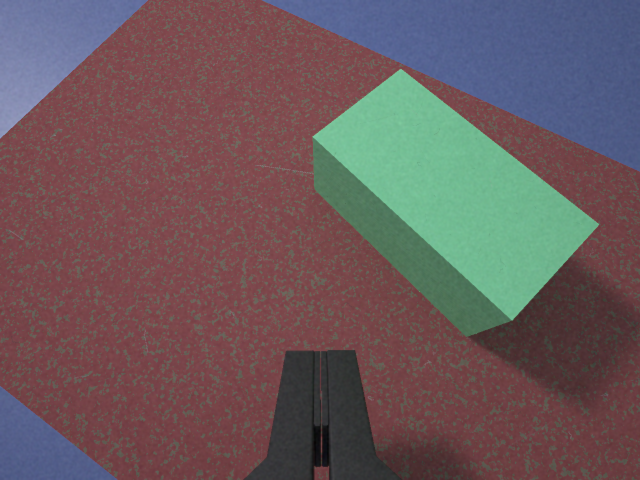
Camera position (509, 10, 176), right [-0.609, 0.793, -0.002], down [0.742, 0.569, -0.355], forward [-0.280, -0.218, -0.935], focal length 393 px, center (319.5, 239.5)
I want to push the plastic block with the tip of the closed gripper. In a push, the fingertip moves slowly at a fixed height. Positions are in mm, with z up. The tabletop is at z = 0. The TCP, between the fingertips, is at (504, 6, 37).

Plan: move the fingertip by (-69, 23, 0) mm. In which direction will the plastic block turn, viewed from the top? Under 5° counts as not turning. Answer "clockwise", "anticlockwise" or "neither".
anticlockwise
